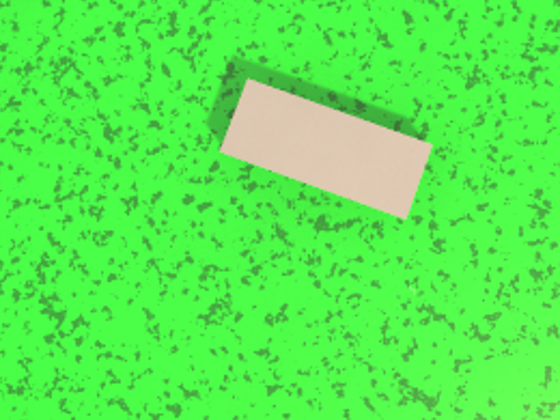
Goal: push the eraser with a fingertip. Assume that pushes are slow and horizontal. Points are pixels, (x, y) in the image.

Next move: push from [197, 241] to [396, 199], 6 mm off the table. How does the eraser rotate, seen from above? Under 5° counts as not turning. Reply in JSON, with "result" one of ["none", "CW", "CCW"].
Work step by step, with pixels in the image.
In the image, it goes mostly right.
The center of mass is at [327, 150].
The push's line passes below the center of mass.
Pushing right, below the center of mass, turns it counterclockwise.
Answer: {"result": "CCW"}
